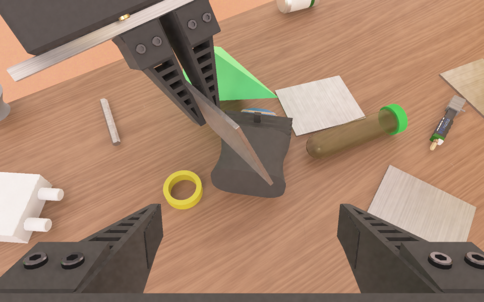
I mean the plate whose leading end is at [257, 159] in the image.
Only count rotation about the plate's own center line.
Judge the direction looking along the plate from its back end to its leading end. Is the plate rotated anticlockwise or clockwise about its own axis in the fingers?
clockwise

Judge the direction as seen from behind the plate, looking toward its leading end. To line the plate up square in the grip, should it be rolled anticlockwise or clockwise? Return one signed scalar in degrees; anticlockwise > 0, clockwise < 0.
13
